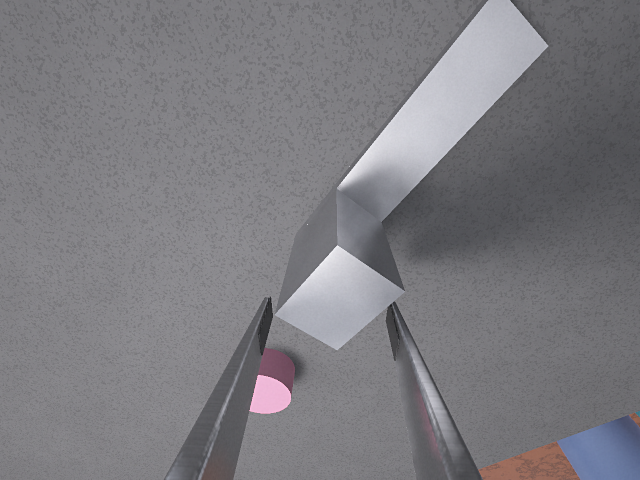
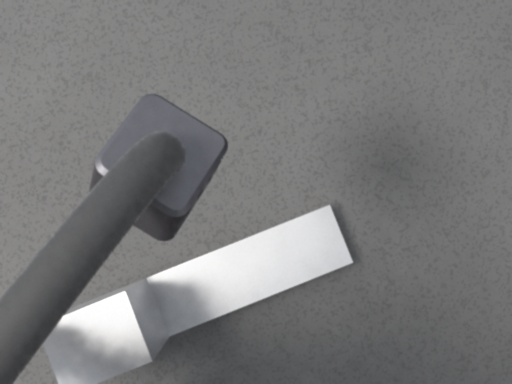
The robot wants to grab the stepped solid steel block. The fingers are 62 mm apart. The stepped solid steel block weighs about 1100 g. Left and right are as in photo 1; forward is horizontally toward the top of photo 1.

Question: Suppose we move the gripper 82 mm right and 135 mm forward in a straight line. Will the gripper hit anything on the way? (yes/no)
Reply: yes
